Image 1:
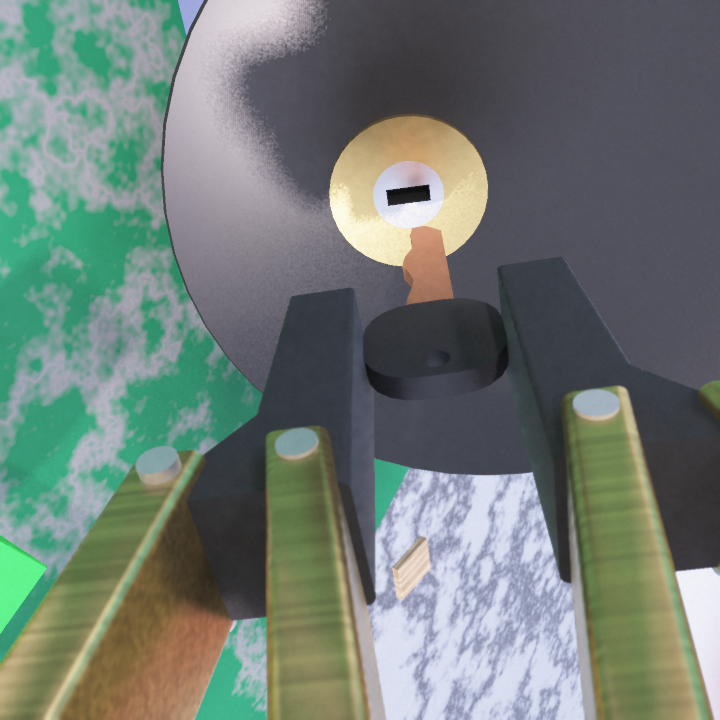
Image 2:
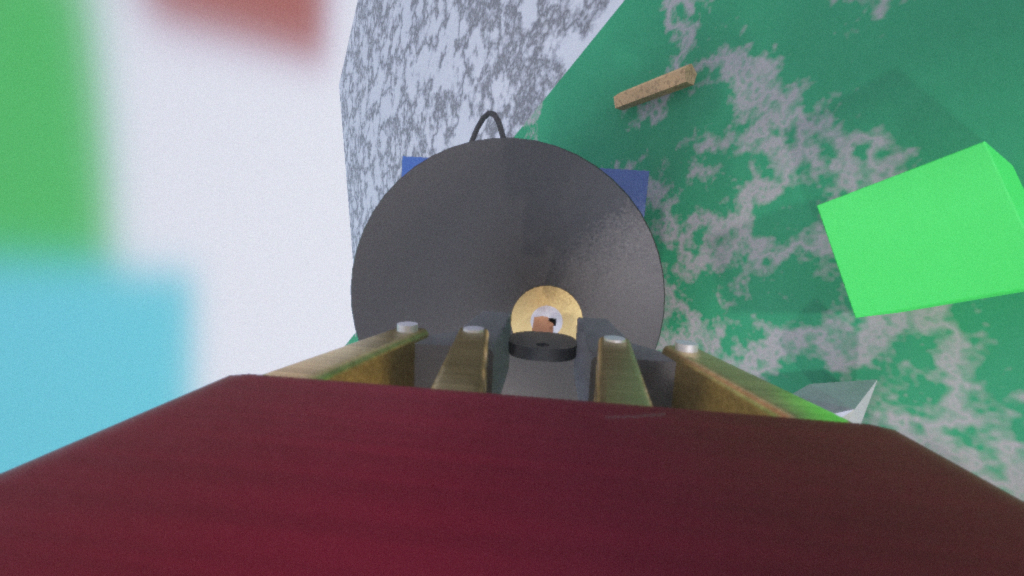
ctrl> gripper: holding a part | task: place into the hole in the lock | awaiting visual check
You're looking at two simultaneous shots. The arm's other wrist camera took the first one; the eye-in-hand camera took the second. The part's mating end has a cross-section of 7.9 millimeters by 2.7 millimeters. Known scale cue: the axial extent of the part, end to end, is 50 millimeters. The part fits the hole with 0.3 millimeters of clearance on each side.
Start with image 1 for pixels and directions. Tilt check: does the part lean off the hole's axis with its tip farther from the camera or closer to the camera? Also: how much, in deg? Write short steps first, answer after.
Tip at (419, 233)
50 mm back along its center line: (439, 385)
If it were straight, that would be at (439, 385)
The difference has a component of 0.6 px closer to the camera
At about 6.02 px/mm, that's 0.6 / 6.02 = 0.1 mm
Its rear end leans asin(0.1 / 50) = 0° that way
=> 0°

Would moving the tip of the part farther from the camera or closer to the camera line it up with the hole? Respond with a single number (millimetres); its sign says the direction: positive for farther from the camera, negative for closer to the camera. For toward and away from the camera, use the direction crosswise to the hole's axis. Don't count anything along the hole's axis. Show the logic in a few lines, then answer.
Tip at (419, 233), hole at (408, 195)
Gap along the axis ≈ 11.8 mm
Pushed straight in, it lands at (416, 208)
Its miss has a component of 14.6 px farther from the camera
Scale that way ≈ 4.76 px/mm
Offset = 14.6 / 4.76 = 3.1 mm
=> -3.1

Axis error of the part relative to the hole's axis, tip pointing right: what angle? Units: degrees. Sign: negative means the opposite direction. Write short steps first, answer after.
Tip at (419, 233)
50 mm back along its center line: (439, 385)
If it were straight, that would be at (439, 385)
The difference has a component of 0.6 px right
At about 7.37 px/mm, that's 0.6 / 7.37 = 0.1 mm
Its rear end leans asin(0.1 / 50) = 0° that way
=> 0

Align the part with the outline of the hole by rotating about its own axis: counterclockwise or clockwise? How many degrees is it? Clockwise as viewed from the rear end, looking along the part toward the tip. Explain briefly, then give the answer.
Across its tip, its midline runs from (413, 234) to (425, 232)
Matched to the hole, that would run from (413, 234) to (426, 232)
So it's rolled about 1° counterclockwise
=> Clockwise, 1°
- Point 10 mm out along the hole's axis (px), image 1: (410, 215)
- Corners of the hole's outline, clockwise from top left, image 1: (386, 189), (429, 184), (430, 200), (388, 205)
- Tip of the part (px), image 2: (544, 319)
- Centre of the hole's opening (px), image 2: (546, 321)
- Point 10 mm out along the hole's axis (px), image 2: (546, 326)
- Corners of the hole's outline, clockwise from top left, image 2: (537, 316), (556, 318), (556, 326), (536, 324)
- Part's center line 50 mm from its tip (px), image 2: (541, 354)
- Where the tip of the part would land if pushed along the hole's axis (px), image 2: (544, 314)
